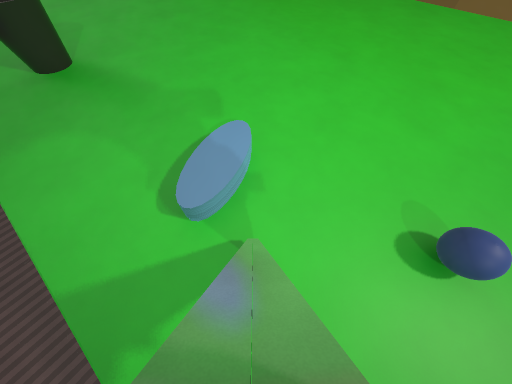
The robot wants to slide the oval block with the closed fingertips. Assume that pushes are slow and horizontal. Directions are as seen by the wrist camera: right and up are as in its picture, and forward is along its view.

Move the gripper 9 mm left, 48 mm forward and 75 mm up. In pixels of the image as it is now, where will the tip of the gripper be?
(244, 162)

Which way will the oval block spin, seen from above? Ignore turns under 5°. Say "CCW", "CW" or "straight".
CCW
